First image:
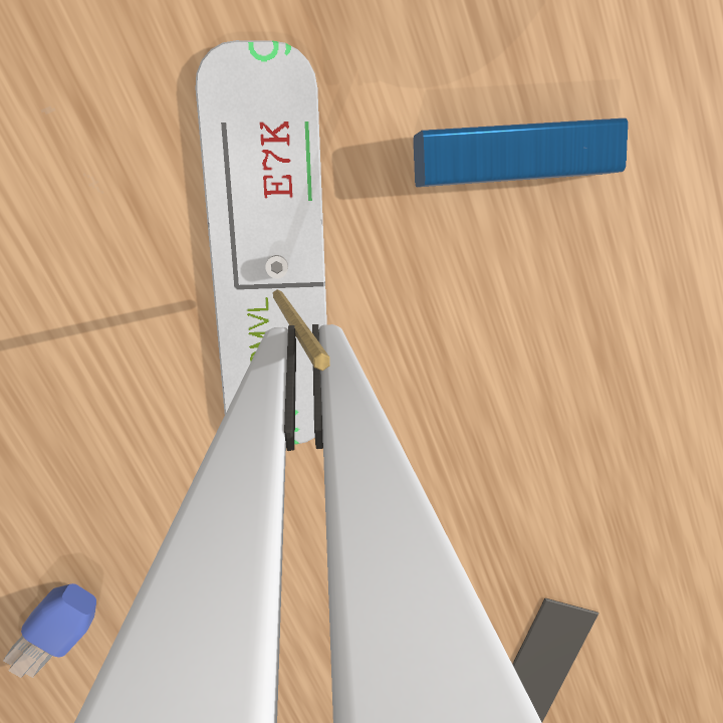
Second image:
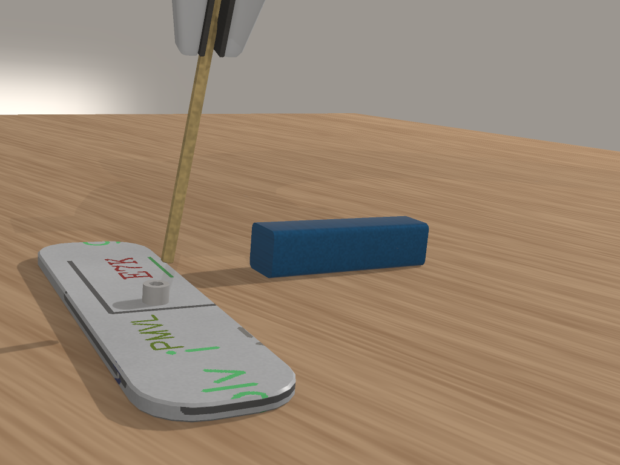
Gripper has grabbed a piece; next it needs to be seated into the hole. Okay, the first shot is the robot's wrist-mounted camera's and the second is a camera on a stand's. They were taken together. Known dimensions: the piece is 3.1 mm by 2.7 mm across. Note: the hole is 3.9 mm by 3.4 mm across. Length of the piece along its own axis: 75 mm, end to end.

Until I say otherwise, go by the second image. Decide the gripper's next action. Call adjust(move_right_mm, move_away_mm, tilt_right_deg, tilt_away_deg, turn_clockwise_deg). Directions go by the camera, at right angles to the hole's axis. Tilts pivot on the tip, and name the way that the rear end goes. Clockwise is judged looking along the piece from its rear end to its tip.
adjust(-2.4, 6.7, -8, -1, 1)
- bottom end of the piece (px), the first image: (277,294)
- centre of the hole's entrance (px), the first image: (276,267)
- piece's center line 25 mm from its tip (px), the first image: (287,309)
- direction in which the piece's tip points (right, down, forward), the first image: [-0.24, -0.26, 0.94]
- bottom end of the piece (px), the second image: (166,261)
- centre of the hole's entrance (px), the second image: (156,283)
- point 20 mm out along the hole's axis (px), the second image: (159,206)
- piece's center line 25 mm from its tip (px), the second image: (185,162)
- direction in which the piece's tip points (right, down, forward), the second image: [-0.21, 0.96, 0.17]
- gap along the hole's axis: 7.7 mm
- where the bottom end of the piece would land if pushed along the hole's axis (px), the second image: (165,291)
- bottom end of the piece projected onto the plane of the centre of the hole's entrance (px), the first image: (278,291)
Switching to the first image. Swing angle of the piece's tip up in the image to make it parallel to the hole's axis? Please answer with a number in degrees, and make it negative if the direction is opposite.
-1
